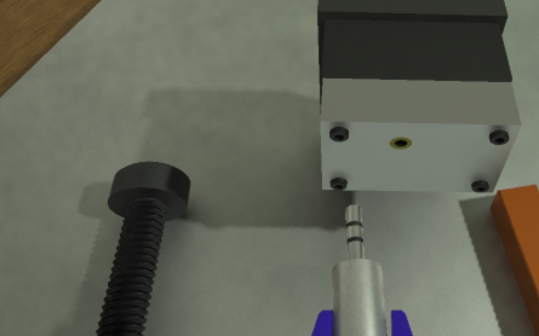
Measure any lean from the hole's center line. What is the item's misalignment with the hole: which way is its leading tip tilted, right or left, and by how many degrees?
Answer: Left, 4 degrees

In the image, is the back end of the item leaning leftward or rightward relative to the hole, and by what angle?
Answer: Rightward, 4°

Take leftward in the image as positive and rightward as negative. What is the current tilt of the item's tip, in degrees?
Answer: 4°

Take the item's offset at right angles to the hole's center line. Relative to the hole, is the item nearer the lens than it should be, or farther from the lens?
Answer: Nearer

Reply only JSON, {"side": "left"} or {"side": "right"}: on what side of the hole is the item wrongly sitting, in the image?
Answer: {"side": "left"}

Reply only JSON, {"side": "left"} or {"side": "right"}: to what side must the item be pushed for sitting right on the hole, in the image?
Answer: {"side": "right"}

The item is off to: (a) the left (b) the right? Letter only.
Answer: a

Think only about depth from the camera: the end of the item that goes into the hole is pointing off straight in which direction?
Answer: Away from the camera

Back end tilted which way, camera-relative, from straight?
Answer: Toward the camera.

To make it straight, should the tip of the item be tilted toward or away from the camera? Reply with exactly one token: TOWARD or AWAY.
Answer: TOWARD
